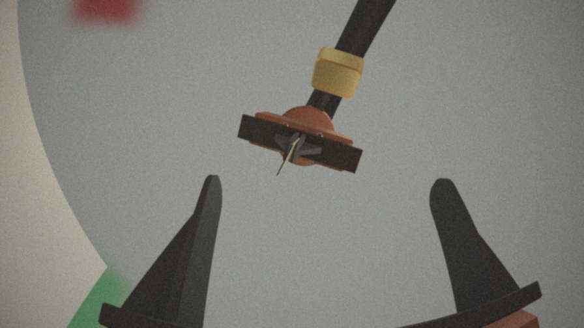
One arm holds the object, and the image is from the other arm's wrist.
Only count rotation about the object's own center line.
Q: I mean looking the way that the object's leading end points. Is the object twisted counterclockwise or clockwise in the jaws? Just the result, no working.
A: counterclockwise
